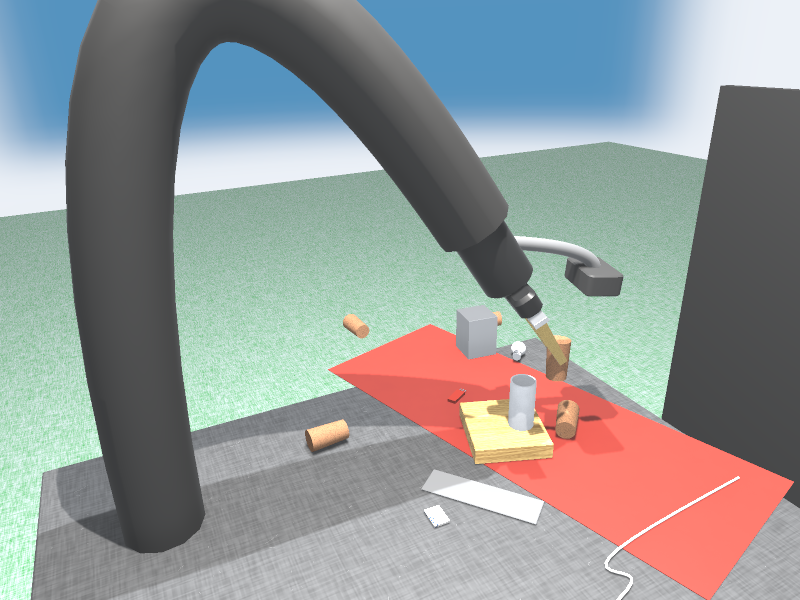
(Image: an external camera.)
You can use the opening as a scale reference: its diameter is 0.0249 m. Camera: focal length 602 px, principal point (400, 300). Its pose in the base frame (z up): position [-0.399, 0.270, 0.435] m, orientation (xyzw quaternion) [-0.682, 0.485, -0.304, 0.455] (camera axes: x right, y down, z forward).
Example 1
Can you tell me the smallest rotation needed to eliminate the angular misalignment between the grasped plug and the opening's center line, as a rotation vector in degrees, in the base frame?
[1, -6, 0]

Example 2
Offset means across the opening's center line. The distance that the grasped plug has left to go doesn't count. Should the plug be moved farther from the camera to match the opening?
No

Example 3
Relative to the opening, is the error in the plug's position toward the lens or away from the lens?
Away from the lens

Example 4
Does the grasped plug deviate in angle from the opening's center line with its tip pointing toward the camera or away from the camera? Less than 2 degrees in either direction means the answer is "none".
toward

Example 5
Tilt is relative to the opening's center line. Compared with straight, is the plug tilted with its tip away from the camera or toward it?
It's tilted with its tip toward the camera.

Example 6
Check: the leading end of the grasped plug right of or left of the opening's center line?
right

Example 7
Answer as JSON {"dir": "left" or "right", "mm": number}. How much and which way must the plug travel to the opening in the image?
{"dir": "left", "mm": 35.1}

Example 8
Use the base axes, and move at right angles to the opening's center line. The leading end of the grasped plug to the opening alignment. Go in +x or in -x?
-x

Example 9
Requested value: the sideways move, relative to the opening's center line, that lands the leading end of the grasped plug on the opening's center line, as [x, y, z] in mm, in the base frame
[-15.9, 33.6, 0.0]
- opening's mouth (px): (523, 380)
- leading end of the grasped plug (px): (555, 377)
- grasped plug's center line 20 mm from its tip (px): (557, 360)
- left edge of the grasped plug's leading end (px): (545, 376)
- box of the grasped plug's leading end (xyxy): [545, 373, 566, 381]
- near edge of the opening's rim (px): (522, 386)
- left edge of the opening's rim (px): (512, 379)
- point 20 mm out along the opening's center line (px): (524, 365)
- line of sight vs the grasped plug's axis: 65 degrees
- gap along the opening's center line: 1.3 mm
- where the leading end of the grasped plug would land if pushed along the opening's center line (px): (555, 378)
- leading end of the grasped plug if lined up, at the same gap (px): (523, 379)
